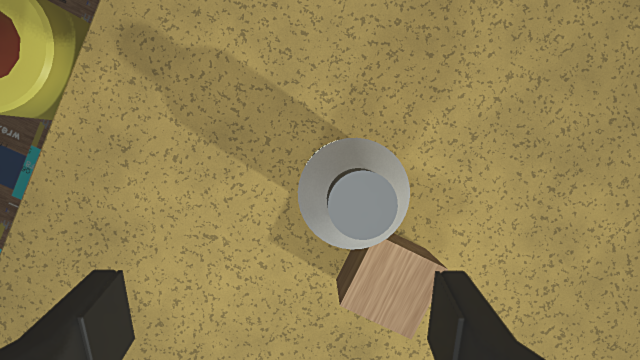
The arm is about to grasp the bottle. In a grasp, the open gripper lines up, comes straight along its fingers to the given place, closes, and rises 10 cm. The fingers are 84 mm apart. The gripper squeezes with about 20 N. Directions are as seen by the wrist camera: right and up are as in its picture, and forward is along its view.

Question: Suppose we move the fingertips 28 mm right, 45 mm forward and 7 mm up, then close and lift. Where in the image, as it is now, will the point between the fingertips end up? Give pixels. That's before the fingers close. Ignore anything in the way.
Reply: (362, 252)

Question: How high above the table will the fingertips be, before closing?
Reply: 134 mm

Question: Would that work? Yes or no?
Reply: No

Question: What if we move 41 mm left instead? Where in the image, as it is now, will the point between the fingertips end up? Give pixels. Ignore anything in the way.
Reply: (135, 305)

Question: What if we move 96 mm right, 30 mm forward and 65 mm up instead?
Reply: (558, 95)

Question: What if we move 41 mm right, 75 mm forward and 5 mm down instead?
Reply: (384, 266)

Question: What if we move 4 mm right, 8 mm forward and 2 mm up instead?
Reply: (297, 289)

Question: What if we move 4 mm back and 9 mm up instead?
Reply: (279, 278)

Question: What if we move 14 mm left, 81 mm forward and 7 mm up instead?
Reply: (267, 238)
